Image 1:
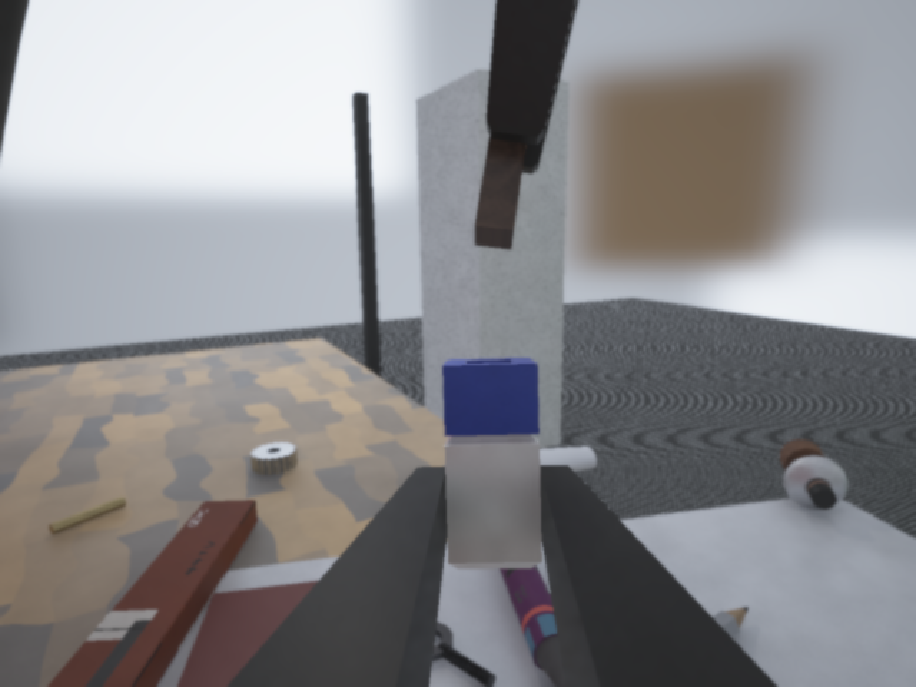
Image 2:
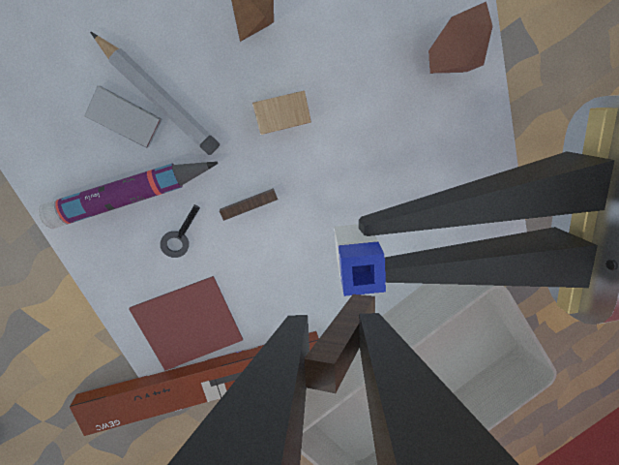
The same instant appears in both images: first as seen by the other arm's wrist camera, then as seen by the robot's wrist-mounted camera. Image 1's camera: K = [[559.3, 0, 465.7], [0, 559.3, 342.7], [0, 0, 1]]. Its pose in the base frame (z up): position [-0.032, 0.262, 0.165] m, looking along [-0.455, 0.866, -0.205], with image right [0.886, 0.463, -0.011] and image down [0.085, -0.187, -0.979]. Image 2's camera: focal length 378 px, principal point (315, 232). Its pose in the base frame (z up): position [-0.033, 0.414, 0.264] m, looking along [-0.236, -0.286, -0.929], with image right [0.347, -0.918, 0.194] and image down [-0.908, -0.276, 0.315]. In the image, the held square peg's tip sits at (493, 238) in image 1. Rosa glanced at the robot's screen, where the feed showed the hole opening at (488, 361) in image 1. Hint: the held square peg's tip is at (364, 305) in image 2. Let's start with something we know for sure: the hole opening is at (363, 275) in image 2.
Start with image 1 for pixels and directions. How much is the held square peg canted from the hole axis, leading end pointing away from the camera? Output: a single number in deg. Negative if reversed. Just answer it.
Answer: -22
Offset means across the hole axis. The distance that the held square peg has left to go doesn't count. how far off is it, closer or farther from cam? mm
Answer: farther, 3.3 mm
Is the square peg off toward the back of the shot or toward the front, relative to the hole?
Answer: Toward the back
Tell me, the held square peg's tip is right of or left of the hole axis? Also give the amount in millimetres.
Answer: Right, 1.4 mm
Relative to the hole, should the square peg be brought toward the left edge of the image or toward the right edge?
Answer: It should be brought toward the left edge.
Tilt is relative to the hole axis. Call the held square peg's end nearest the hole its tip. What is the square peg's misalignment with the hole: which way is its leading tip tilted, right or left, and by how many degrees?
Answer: Left, 9 degrees
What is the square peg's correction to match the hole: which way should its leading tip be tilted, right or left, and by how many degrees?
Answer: Right, 9 degrees
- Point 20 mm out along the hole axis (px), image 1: (486, 252)
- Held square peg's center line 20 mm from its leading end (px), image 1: (506, 151)
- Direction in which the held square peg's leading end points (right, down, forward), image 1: [-0.15, 0.93, -0.34]
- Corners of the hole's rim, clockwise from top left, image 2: (352, 266), (374, 264), (375, 284), (353, 286)
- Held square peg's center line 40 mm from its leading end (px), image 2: (320, 375)
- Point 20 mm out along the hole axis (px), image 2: (372, 303)
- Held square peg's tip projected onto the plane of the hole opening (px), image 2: (355, 272)
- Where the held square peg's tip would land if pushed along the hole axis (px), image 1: (496, 360)
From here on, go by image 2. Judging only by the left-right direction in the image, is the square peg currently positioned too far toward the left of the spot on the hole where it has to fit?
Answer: Yes
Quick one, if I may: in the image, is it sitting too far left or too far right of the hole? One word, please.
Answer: left
